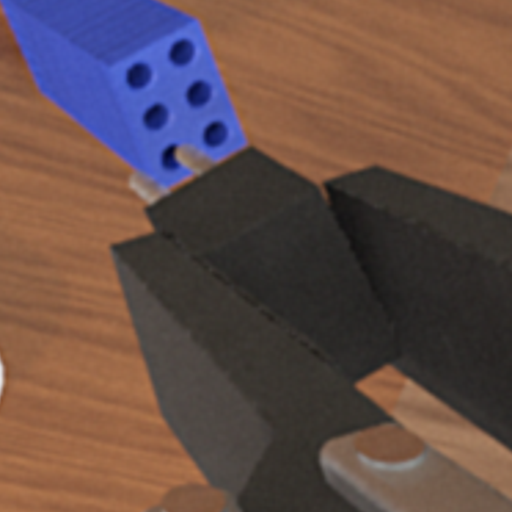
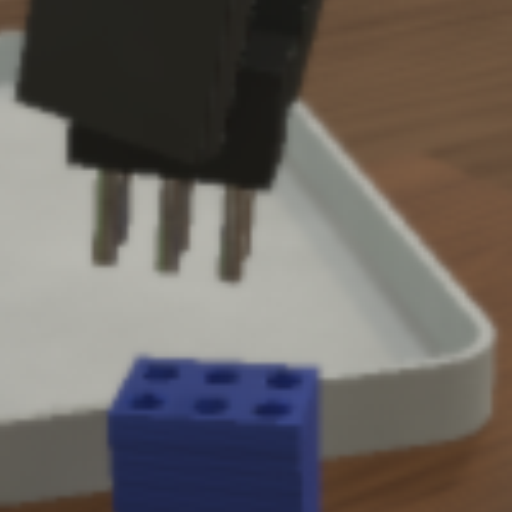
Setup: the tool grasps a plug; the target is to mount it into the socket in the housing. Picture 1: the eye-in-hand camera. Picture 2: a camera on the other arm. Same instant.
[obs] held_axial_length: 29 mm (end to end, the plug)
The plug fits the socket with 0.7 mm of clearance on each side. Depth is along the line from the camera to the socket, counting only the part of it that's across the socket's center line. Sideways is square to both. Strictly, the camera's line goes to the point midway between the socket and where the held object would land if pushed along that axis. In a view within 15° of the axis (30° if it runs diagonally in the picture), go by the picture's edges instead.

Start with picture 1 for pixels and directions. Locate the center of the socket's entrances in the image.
(179, 106)

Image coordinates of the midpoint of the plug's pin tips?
(186, 211)

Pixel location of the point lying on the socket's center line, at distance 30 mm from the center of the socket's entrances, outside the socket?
(310, 191)

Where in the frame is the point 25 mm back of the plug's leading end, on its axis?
(287, 292)

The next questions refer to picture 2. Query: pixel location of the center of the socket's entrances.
(215, 389)

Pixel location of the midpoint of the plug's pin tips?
(172, 259)

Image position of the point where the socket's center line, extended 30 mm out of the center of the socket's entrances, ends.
(205, 164)

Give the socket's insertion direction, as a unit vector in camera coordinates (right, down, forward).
[0.00, 0.87, 0.49]

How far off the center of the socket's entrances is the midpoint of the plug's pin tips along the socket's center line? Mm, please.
13.1 mm

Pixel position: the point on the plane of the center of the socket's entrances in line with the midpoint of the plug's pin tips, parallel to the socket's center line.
(177, 351)

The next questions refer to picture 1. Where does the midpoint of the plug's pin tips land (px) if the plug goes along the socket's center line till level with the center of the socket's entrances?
(140, 173)

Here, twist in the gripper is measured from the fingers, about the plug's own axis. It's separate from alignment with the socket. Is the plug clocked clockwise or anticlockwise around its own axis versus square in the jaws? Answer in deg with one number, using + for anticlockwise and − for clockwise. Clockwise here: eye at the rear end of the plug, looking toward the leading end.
13

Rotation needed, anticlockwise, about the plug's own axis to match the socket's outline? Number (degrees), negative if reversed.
-3

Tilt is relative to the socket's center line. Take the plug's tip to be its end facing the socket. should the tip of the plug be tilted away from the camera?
no

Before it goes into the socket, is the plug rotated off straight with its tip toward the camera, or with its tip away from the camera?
It's rotated with its tip away from the camera.

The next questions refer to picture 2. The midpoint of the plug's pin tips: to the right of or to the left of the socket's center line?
Left

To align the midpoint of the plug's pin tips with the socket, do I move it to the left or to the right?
Right
